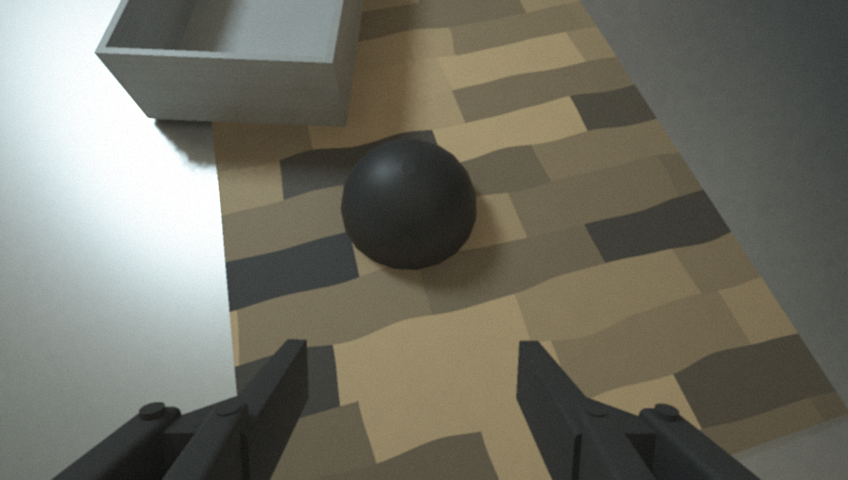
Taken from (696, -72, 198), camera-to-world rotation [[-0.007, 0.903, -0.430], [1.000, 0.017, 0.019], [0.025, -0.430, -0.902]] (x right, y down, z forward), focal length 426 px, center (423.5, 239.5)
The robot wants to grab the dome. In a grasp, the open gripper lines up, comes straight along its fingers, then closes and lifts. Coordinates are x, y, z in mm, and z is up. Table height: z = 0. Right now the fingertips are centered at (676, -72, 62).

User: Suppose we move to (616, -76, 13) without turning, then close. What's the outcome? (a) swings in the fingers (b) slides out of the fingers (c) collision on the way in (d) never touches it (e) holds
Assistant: b

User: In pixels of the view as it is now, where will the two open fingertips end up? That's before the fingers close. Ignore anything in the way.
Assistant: (338, 255) and (476, 256)

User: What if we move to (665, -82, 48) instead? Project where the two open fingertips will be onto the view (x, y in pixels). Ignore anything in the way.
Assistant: (291, 342) and (477, 343)

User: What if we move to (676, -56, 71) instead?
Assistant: (358, 365) and (581, 366)

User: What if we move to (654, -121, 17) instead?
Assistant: (222, 330) and (376, 331)

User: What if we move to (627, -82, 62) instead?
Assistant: (297, 228) and (479, 231)

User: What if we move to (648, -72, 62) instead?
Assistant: (318, 285) and (510, 287)

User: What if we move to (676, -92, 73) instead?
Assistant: (227, 362) and (457, 363)

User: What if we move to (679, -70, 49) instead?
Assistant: (323, 385) and (517, 386)
